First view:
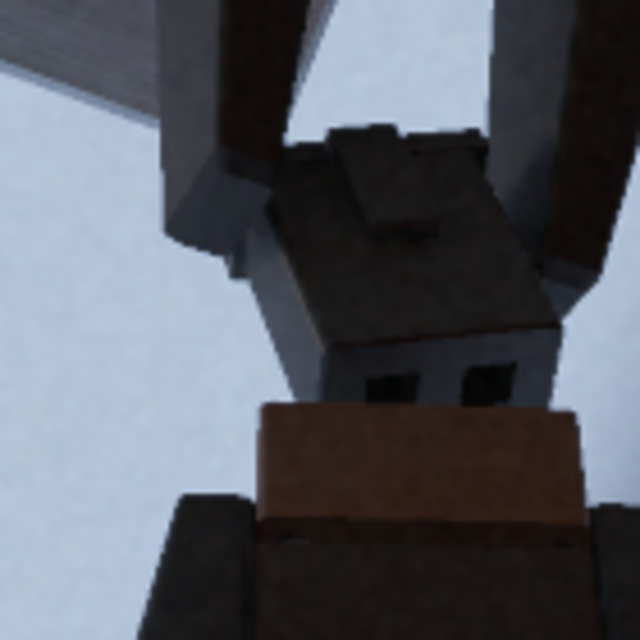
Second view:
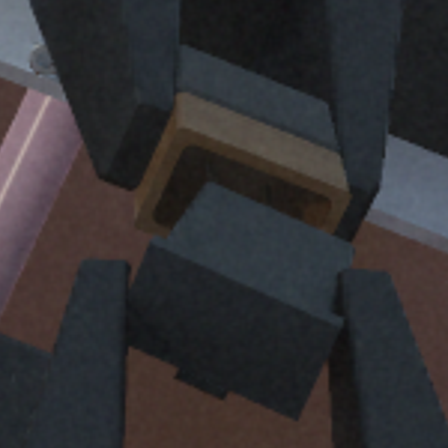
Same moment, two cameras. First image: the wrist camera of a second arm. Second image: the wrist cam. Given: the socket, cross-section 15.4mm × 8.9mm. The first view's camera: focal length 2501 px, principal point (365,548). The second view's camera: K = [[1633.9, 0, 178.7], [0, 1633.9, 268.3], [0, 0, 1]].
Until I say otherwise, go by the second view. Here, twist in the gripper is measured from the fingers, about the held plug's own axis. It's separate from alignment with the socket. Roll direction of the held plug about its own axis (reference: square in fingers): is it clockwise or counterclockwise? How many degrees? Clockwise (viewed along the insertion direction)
18.5 degrees clockwise
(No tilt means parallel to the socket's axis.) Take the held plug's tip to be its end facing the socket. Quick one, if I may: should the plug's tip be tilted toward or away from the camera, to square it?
Toward
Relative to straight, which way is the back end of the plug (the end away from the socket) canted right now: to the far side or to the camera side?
Camera side
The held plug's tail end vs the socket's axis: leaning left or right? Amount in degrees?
11.6 degrees left
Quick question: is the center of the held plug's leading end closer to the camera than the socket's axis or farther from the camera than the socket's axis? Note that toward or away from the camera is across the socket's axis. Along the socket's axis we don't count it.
Farther
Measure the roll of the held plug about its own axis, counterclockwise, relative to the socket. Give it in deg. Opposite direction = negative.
2.9
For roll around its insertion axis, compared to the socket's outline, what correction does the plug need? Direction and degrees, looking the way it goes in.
Clockwise 2.9°
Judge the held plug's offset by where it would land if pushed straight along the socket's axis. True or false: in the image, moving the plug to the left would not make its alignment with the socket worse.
True
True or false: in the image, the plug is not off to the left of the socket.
True
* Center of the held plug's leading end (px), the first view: (439,391)
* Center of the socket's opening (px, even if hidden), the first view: (413,478)
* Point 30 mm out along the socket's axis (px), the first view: (400,159)
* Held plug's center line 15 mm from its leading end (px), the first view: (372,241)
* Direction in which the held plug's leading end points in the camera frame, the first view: [0.27, 0.68, -0.69]
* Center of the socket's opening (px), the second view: (242,210)
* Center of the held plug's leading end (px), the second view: (264,252)
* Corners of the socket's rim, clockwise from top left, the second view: (186,141), (335,200), (295,277), (148,221)
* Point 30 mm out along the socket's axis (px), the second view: (259,373)
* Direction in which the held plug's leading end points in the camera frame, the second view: [0.21, -0.33, 0.92]
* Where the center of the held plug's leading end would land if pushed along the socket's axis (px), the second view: (259,216)
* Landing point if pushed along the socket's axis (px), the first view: (444,481)
